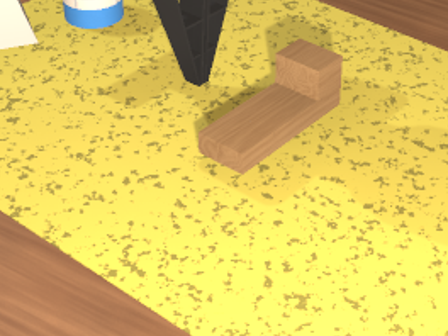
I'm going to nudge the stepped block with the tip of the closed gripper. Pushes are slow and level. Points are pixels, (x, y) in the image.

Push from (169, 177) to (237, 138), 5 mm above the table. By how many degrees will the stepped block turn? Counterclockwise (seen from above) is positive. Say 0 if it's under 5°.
0
